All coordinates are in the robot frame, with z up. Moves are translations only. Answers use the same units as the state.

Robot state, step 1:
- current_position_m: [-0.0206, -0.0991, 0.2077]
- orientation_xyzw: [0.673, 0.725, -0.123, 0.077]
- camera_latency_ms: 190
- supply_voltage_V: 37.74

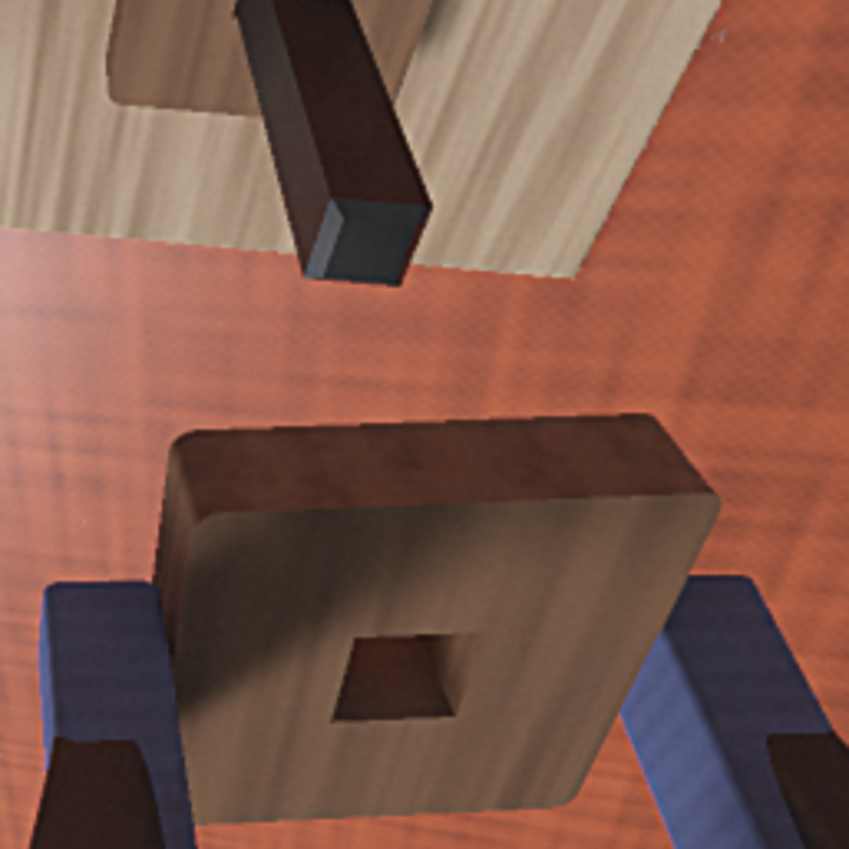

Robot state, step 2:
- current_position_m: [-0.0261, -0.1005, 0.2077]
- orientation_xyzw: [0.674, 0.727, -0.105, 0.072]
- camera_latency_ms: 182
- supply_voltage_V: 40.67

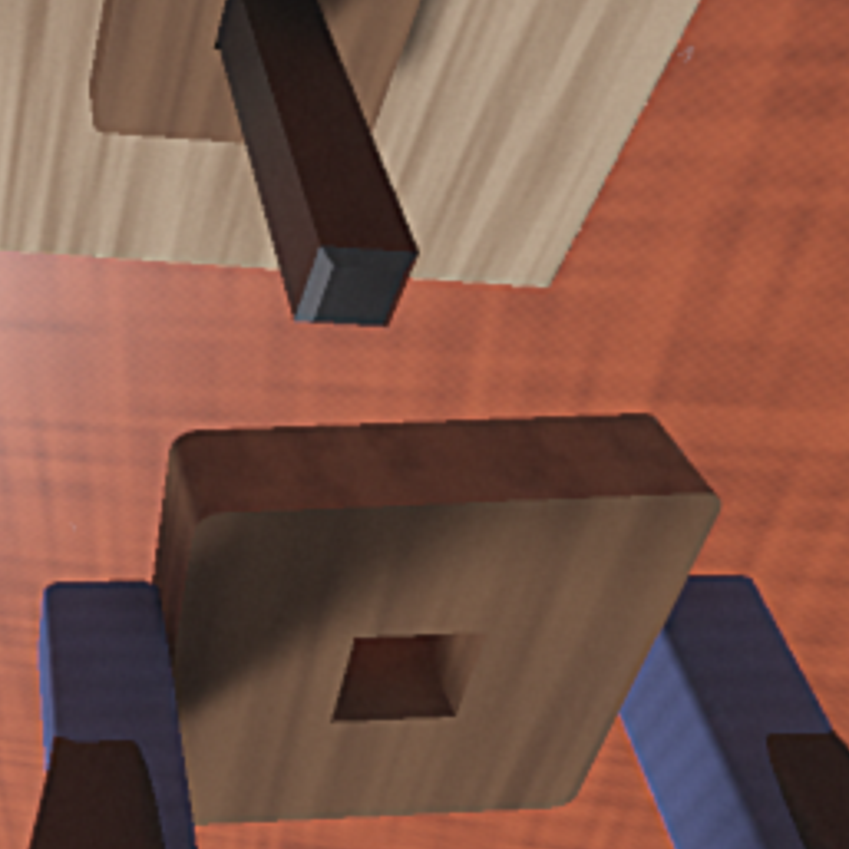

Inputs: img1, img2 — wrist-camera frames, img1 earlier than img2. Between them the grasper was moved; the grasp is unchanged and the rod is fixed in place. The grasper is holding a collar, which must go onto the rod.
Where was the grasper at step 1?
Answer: [-0.0206, -0.0991, 0.2077]

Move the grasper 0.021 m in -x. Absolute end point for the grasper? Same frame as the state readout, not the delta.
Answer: [-0.0471, -0.1005, 0.2077]

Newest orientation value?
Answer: [0.674, 0.727, -0.105, 0.072]
